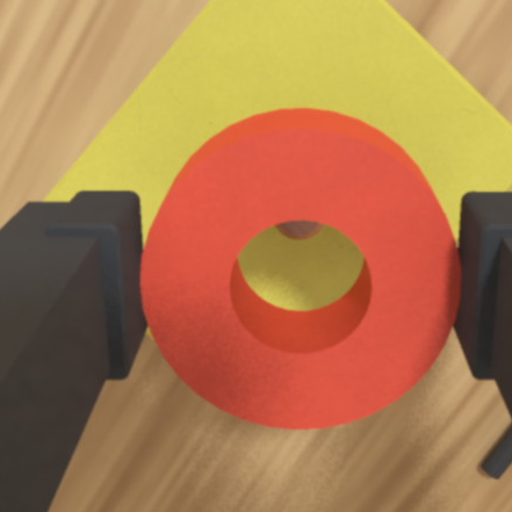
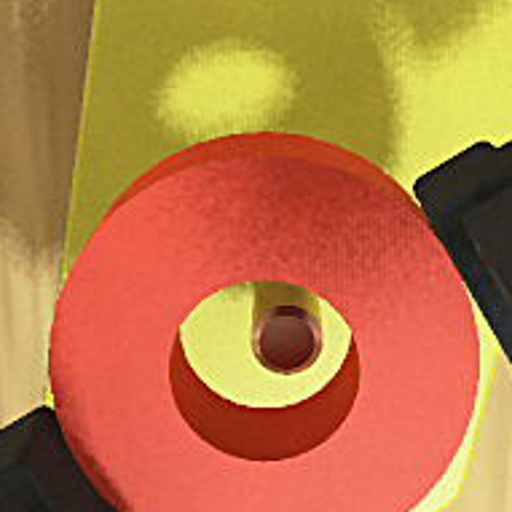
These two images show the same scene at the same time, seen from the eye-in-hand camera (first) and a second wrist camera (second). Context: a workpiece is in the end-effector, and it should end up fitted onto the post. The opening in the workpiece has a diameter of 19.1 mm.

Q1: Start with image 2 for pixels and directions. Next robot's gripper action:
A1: It's lined up and straight, so push it straight on.
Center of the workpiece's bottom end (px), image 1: (300, 251)
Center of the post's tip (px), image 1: (299, 215)
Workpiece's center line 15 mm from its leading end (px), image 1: (300, 286)
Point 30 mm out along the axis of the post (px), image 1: (299, 282)
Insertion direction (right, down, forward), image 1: [-0.01, -0.36, 0.93]
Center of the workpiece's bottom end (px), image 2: (265, 327)
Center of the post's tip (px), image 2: (287, 342)
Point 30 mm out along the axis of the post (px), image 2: (289, 439)
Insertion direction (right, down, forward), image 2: [-0.01, -0.37, 0.93]
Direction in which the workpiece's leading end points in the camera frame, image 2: [-0.01, -0.37, 0.93]
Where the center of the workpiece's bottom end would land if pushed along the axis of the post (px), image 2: (266, 314)
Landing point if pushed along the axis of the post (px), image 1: (300, 241)
